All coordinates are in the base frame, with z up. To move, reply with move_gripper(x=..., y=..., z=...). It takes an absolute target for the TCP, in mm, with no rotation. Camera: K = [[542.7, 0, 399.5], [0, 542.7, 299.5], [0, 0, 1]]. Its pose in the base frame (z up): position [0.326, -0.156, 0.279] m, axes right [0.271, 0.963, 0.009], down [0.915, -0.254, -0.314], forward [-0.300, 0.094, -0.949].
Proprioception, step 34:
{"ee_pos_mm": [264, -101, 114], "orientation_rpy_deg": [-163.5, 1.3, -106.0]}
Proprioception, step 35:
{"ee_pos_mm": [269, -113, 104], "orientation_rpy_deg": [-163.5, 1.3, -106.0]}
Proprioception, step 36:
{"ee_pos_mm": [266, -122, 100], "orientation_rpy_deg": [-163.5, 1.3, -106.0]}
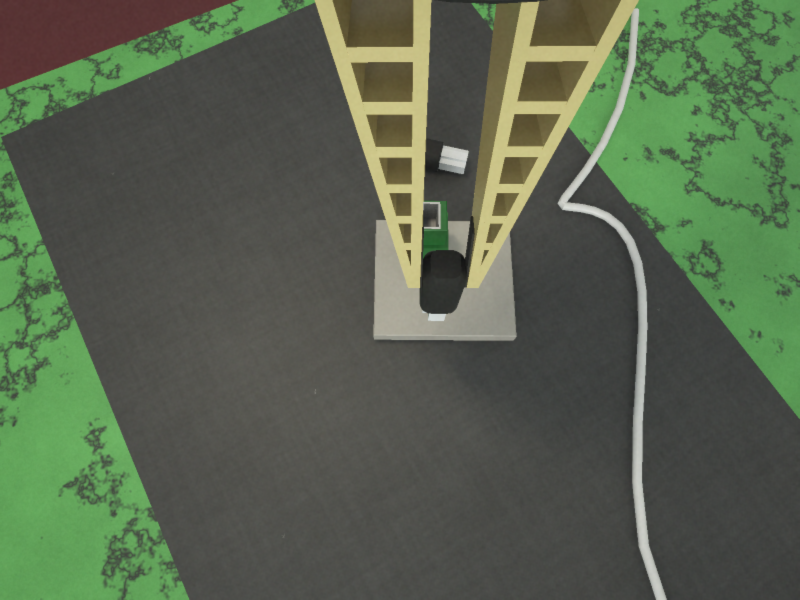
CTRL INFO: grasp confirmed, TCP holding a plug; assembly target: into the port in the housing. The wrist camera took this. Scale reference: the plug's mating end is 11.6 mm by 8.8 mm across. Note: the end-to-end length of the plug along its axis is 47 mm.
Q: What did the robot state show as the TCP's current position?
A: [266, -122, 100]

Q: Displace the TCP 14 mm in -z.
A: move_gripper(x=266, y=-122, z=86)

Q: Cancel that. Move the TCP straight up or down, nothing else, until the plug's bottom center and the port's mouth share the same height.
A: move_gripper(x=266, y=-122, z=84)

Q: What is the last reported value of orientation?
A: [-163.5, 1.3, -106.0]
